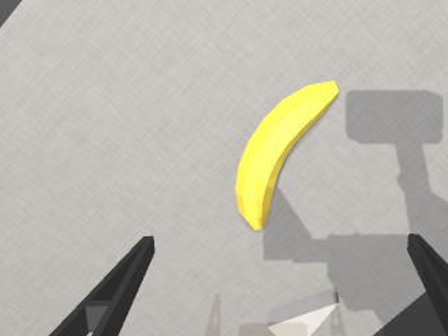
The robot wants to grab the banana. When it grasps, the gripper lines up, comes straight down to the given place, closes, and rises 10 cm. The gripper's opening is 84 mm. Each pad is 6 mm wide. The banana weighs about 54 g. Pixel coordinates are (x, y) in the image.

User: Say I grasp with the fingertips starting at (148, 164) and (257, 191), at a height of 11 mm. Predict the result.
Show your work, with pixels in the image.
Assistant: Way in: a finger hits the banana at (257, 197).
Answer: A finger hits the banana on the way in.
